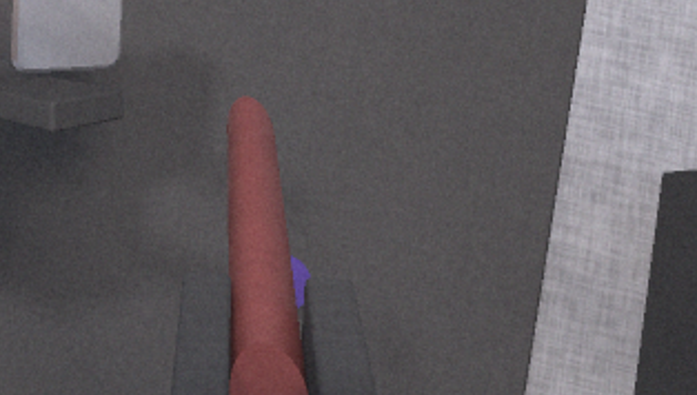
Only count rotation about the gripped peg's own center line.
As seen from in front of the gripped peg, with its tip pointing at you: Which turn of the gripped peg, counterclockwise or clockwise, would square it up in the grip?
Counterclockwise
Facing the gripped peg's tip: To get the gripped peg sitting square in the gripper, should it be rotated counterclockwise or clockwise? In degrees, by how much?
Counterclockwise, 12 degrees
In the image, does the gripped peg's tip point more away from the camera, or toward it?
Away
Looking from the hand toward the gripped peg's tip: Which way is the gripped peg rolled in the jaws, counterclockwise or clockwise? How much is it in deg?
Counterclockwise, 12 degrees
